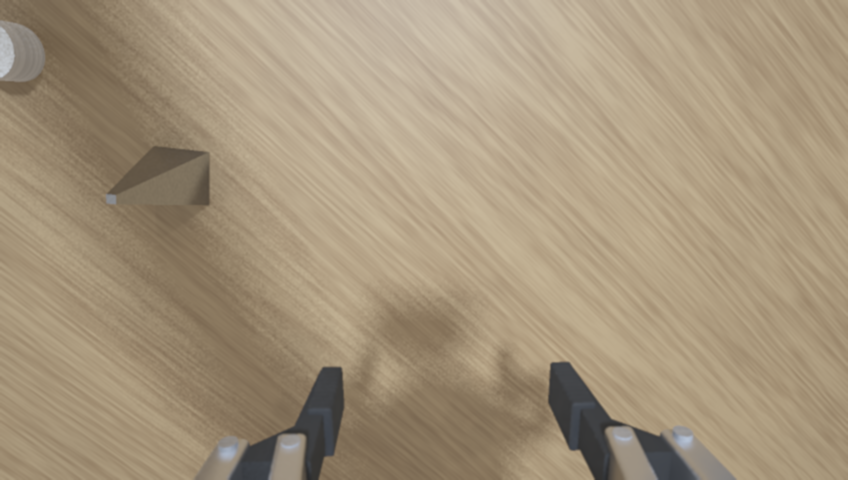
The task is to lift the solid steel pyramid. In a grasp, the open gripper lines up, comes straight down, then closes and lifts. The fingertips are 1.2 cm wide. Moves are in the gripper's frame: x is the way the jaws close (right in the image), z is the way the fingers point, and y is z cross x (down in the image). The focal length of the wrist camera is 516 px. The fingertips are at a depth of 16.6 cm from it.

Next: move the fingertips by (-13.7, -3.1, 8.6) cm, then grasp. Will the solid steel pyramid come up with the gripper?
No

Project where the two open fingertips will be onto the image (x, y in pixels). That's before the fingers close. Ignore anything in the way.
(64, 232) and (209, 230)
